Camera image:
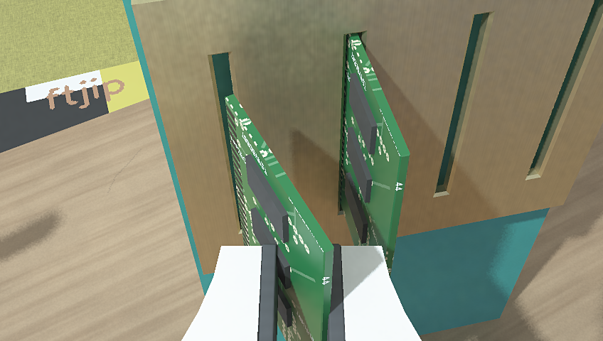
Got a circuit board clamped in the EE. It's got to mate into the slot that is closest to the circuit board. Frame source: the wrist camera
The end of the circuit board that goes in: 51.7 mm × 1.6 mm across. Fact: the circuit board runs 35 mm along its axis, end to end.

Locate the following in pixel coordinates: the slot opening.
(235, 156)

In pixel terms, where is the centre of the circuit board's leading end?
(240, 193)

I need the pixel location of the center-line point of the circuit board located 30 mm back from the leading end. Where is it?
(311, 314)

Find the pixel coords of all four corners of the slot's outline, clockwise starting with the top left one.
(212, 57), (228, 54), (253, 229), (240, 231)

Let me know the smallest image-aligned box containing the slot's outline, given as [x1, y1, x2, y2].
[212, 54, 253, 231]

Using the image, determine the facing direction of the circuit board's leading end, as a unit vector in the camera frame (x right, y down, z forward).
[-0.45, -0.67, 0.59]

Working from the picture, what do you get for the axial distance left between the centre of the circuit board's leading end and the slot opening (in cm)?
1.0 cm

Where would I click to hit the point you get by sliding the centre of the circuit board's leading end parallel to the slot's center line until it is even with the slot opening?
(233, 157)

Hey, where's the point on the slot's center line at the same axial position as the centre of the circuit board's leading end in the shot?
(242, 192)

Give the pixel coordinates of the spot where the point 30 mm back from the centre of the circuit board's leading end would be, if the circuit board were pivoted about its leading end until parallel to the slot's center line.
(267, 330)

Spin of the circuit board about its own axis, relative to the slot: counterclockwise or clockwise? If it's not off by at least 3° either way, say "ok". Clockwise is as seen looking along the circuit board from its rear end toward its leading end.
ok

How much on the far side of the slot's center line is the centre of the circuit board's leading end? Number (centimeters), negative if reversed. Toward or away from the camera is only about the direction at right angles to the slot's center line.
0.0

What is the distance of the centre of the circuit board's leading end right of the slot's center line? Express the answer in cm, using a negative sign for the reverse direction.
0.0
